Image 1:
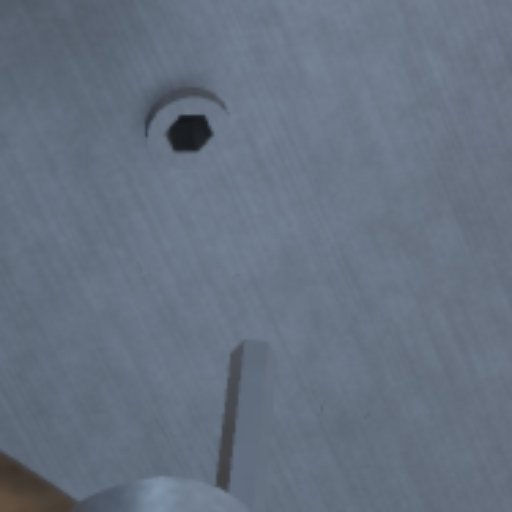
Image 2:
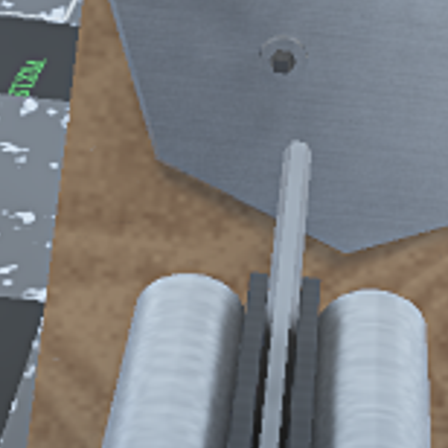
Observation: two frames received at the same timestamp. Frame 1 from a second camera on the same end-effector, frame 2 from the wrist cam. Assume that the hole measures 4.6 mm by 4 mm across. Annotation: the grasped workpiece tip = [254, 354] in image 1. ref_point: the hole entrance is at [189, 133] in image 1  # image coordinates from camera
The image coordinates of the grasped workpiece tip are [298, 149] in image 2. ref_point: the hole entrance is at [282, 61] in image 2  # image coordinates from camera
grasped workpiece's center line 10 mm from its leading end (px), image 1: [244, 451]
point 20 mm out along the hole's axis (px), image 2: [282, 123]
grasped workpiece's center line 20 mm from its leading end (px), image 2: [286, 268]
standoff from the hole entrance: 27.9 mm
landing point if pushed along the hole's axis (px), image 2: [295, 60]
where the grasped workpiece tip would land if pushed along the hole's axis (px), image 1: [202, 148]

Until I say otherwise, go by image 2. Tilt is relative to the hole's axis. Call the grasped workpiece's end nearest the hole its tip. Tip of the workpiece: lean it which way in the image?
Left

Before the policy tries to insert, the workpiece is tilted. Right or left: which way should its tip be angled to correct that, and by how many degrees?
Left, 5 degrees

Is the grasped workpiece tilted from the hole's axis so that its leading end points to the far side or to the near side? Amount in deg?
13° to the near side

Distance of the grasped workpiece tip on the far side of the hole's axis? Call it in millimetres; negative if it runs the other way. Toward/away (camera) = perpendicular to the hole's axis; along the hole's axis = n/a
-0.2

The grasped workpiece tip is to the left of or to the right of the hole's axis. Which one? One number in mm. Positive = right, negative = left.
2.2

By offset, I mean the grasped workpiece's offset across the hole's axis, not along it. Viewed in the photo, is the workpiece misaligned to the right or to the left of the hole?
Right
